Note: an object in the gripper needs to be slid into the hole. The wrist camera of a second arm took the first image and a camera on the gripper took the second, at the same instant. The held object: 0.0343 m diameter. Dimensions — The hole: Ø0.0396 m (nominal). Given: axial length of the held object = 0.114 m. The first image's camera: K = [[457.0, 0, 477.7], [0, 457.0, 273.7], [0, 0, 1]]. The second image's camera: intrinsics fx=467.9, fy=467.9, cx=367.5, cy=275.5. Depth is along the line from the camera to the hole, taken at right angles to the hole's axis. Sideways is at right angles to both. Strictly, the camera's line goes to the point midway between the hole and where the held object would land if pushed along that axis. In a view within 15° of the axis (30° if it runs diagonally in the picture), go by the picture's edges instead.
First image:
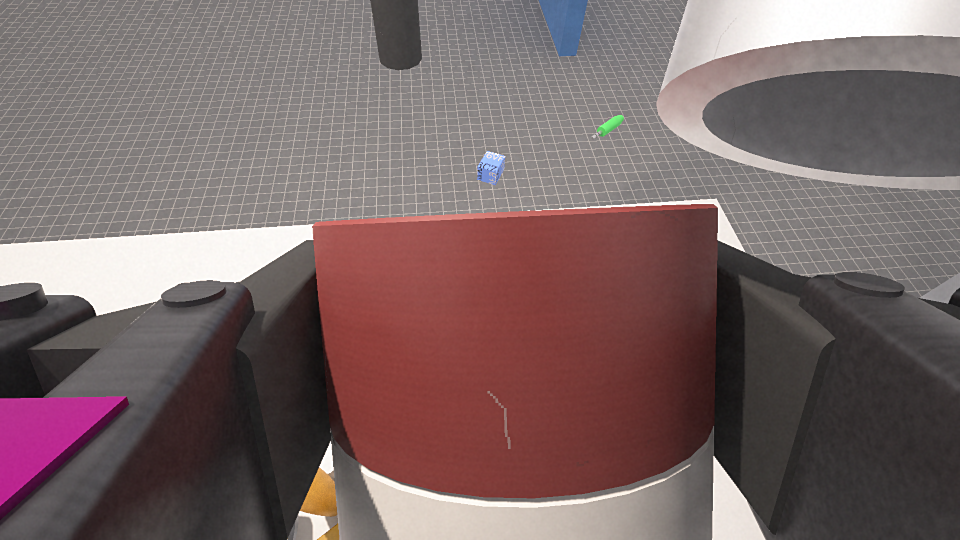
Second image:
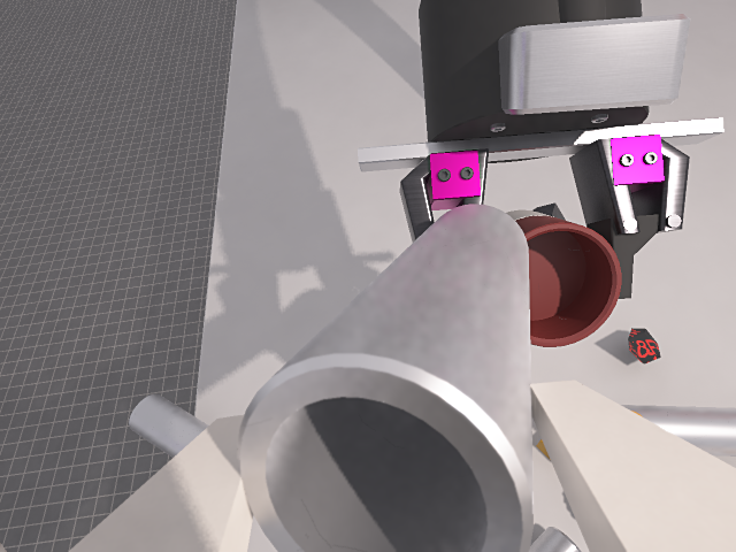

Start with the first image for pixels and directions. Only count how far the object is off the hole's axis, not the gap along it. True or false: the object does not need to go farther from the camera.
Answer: False
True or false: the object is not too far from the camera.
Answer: True
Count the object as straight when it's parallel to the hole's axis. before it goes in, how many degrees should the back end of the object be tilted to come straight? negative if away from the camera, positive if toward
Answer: +8.4°
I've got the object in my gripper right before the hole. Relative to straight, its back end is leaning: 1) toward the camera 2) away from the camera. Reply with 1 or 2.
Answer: 2
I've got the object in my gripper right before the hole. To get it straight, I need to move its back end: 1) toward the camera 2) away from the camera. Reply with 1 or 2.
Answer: 1
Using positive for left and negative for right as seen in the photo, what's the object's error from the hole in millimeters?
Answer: -33.2 mm
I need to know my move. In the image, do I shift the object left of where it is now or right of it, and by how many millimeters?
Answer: Left of it, 33.2 mm
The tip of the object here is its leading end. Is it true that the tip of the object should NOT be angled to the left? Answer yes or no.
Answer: yes
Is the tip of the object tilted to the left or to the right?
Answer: The tip is tilted to the left.
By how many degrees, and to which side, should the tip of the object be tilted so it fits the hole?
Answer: 16.4° to the right
